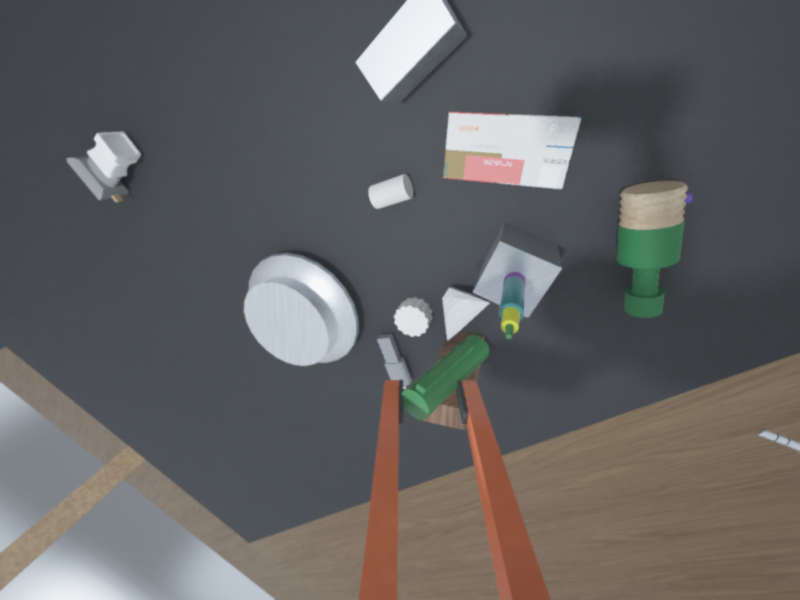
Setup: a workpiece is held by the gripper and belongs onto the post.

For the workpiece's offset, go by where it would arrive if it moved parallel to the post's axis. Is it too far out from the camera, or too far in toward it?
Too far in toward the camera, 2 mm.
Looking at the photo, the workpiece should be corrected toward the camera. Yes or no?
No
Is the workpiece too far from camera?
No
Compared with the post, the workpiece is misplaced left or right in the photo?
Left
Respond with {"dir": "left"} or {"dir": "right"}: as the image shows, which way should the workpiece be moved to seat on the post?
{"dir": "right"}
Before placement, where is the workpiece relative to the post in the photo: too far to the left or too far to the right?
It's too far to the left.
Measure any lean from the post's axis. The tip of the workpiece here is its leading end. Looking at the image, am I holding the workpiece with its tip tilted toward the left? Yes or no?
No
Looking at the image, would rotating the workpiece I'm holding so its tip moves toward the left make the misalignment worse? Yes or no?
No
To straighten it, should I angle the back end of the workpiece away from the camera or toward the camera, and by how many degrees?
Away from the camera, 2 degrees
